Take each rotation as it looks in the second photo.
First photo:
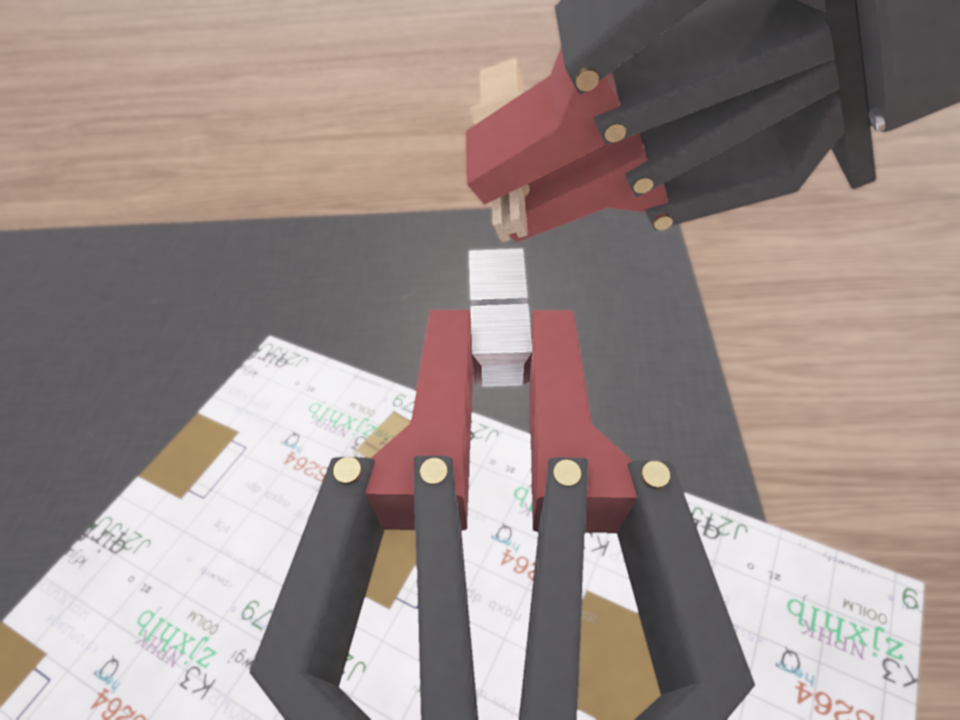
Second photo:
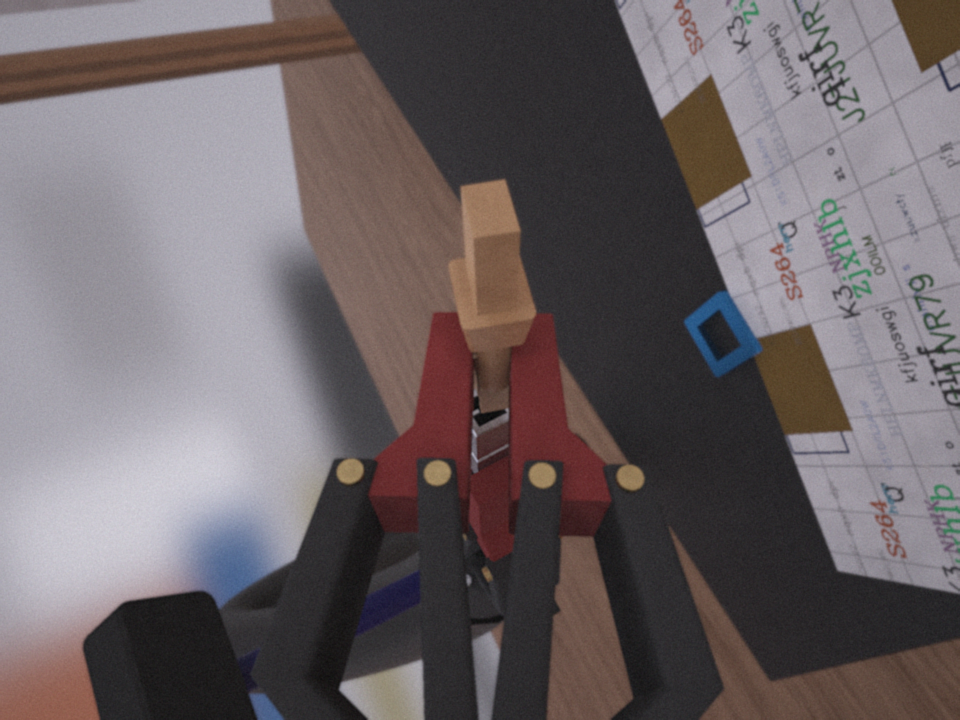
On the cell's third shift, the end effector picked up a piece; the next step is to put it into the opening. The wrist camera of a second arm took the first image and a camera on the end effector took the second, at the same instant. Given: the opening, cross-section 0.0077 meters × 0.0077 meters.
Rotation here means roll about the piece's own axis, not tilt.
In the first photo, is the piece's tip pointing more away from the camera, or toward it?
toward
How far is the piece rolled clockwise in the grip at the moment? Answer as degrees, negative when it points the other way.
-12.2
